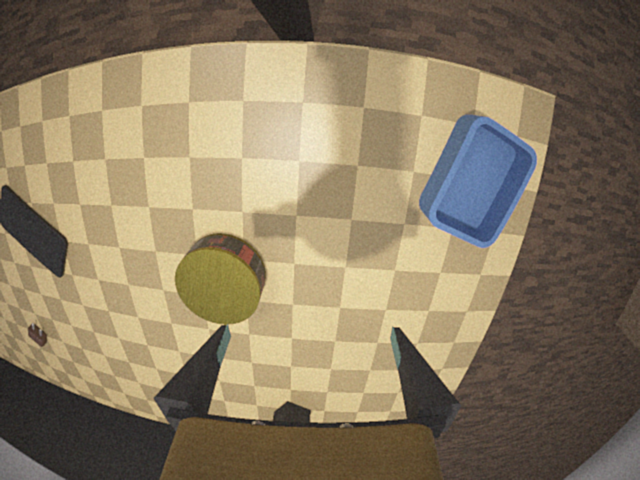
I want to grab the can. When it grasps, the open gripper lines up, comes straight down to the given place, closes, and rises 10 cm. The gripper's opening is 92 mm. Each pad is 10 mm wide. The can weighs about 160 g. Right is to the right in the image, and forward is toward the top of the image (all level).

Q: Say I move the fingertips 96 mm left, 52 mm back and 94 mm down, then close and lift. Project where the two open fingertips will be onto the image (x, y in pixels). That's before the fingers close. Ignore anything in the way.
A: (170, 299) and (260, 303)

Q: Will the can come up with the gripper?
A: No
